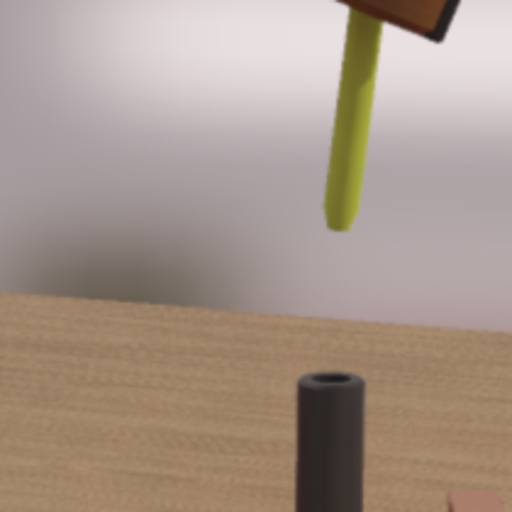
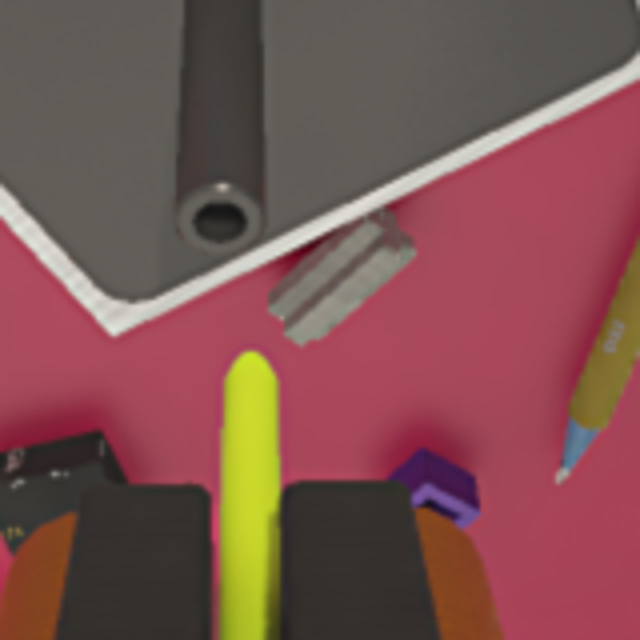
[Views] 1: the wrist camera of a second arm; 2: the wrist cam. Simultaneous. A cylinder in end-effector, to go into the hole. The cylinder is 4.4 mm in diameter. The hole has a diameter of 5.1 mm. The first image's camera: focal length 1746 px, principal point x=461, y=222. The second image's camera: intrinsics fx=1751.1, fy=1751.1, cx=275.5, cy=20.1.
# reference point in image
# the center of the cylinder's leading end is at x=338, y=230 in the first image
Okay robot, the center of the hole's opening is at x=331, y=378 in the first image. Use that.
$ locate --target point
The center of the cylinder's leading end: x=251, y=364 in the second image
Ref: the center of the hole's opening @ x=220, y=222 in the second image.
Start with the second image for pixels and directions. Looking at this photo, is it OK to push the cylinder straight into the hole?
No. Tilt the cylinder's tail end 6° further from the camera, pivoting on its tip. Move the cylinder 3 mm to the left and 1 mm further from the camera. Then guide it straight in.
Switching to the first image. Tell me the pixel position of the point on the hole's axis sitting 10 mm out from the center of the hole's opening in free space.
x=332, y=300
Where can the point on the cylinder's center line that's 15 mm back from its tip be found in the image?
x=354, y=109
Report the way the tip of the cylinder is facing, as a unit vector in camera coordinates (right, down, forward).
[-0.14, 0.98, 0.12]
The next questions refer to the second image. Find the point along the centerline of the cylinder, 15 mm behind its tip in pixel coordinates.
x=250, y=489
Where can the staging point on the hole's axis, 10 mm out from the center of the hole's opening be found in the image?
x=219, y=295
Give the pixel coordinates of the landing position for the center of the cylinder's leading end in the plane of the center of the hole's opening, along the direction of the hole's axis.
x=249, y=216
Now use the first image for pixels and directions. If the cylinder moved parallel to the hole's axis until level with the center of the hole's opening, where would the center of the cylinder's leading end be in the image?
x=335, y=383
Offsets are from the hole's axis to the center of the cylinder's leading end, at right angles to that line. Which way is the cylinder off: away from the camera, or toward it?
toward
